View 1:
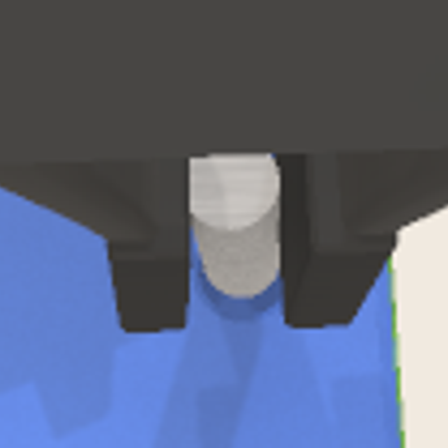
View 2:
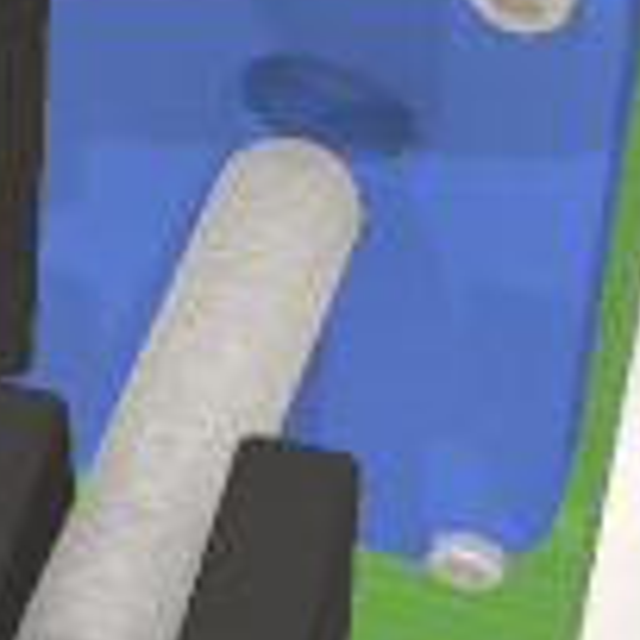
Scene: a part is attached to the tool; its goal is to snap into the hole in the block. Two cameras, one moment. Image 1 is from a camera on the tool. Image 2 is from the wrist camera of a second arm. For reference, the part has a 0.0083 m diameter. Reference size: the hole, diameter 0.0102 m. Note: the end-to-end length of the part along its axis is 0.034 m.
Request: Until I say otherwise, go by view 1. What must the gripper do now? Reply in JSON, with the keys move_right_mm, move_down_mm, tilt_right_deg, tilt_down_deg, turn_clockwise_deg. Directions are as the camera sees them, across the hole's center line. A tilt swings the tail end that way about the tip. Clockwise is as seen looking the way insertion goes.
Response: {"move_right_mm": 0.1, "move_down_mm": -0.1, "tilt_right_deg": 2, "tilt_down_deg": 2, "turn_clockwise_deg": 0}
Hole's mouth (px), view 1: [243, 271]
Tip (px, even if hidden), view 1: [242, 267]
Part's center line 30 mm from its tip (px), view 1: [231, 194]
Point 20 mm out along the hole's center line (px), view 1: [243, 233]
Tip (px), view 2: [309, 155]
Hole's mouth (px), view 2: [323, 121]
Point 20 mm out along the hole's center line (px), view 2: [212, 416]
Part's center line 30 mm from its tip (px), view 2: [116, 611]
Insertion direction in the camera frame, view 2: [0.26, -0.81, 0.52]
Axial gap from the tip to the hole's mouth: 2.4 mm
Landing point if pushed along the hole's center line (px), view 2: [322, 121]
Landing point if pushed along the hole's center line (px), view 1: [243, 271]
